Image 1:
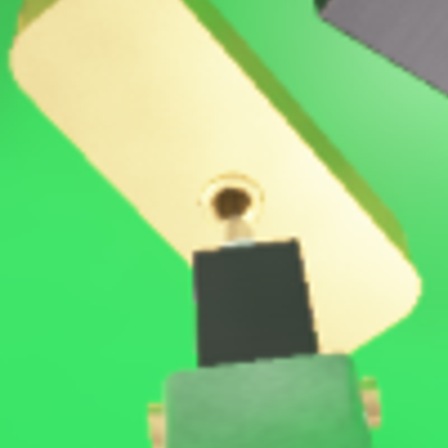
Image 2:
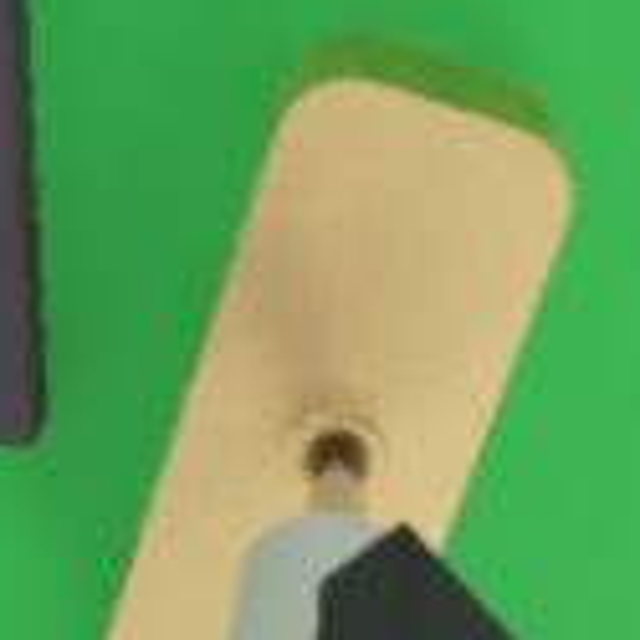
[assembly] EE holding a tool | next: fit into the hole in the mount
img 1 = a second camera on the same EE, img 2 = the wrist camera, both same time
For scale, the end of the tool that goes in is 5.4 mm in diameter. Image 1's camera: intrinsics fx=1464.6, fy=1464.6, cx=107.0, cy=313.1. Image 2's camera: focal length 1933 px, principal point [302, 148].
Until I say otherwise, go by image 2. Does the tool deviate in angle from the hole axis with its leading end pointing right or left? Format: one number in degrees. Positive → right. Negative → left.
1
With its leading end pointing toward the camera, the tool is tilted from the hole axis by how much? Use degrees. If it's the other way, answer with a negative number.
1
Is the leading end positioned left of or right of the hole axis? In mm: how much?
0.3 mm right
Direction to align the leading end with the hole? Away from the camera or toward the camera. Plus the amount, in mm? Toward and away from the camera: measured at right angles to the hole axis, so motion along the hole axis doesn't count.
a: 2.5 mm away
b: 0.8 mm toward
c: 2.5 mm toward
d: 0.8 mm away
d
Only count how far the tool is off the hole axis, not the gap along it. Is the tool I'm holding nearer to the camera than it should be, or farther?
It's nearer than it should be.
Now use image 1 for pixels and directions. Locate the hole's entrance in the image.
[232, 206]
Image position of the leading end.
[235, 214]
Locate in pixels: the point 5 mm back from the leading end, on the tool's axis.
[237, 229]
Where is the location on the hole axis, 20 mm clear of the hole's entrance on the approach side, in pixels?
[239, 273]
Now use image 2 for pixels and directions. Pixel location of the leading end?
[338, 461]
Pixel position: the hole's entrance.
[335, 463]
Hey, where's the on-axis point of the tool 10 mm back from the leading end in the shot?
[333, 517]
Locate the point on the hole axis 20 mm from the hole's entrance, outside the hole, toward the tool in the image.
[328, 578]
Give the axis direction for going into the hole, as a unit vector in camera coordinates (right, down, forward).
[0.04, -0.31, 0.95]
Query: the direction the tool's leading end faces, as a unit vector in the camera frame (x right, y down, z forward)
[0.06, -0.32, 0.94]
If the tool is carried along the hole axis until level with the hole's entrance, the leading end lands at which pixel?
[339, 455]
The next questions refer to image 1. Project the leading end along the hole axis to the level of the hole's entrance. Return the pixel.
[235, 210]
